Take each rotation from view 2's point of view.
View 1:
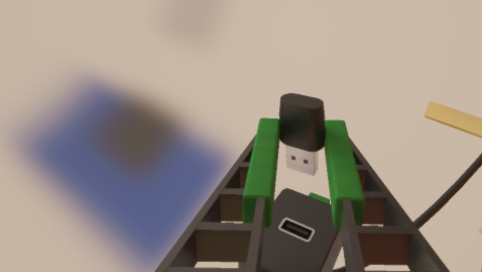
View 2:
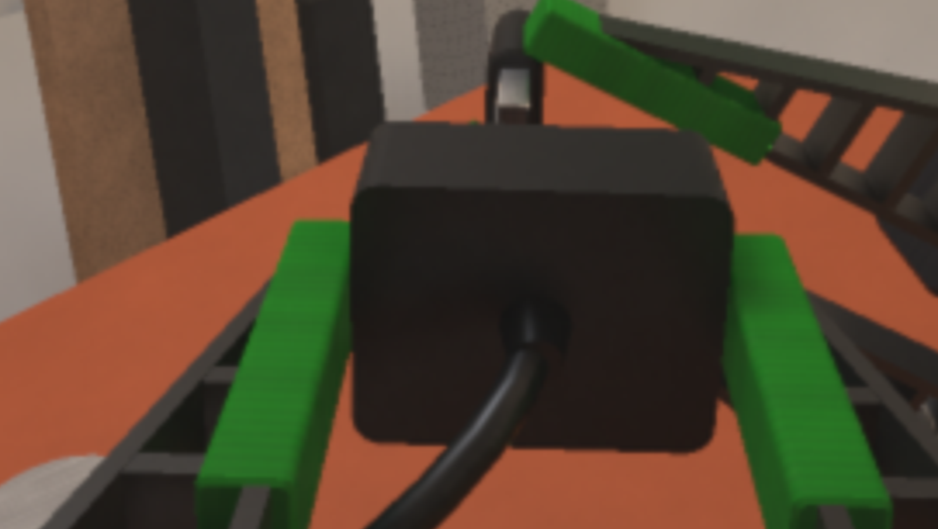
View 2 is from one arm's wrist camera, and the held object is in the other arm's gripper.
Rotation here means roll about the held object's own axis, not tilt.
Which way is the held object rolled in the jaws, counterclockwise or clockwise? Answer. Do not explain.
Counterclockwise
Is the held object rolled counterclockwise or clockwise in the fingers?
Counterclockwise
